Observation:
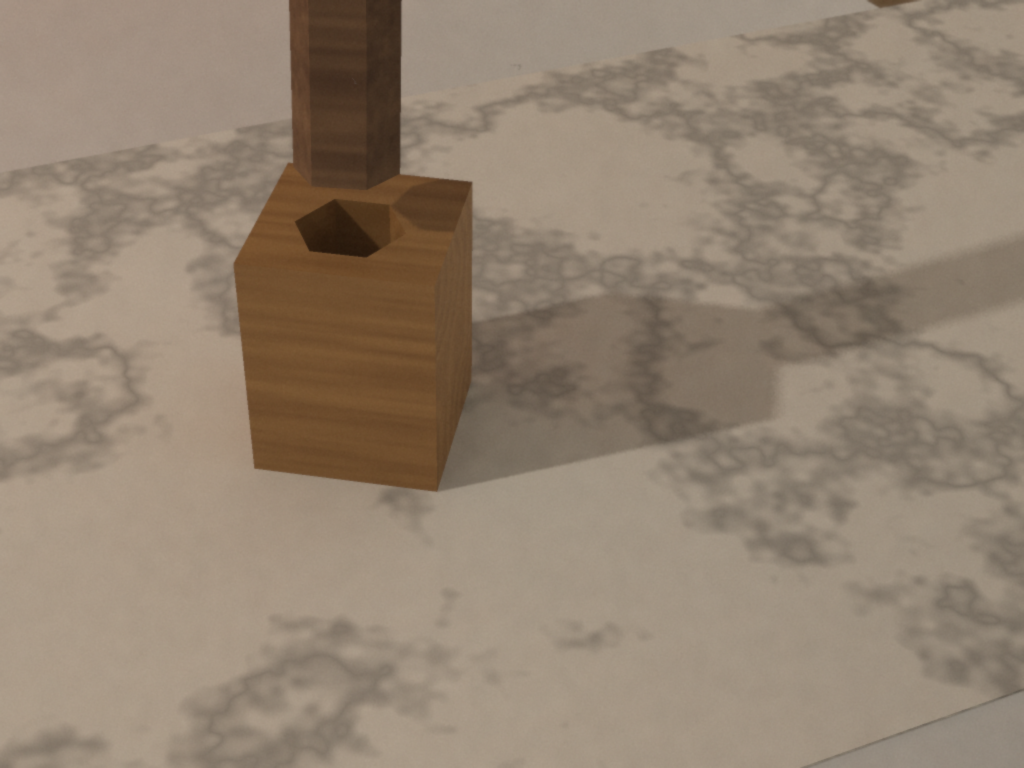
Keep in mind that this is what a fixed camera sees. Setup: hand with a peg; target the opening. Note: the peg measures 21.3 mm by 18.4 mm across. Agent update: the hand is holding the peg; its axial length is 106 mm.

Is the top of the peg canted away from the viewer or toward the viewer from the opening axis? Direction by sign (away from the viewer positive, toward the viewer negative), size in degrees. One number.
8
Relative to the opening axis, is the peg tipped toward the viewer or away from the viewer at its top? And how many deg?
8° away
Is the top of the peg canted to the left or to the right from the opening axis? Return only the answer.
right
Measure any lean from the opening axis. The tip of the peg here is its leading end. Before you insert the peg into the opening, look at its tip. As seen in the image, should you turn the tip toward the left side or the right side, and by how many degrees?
The right side, 2 degrees
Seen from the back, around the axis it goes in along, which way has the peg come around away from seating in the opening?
Counterclockwise
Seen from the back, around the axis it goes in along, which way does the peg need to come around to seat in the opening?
Clockwise
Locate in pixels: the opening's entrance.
[350, 227]
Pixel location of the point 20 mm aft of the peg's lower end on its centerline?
[345, 72]
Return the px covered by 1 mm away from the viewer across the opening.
2.7
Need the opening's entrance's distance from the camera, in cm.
34.0 cm
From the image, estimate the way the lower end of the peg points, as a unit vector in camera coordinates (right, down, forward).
[-0.04, 0.86, 0.50]
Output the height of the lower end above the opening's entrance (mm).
13.0
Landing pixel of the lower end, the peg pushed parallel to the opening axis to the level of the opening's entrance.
[349, 225]
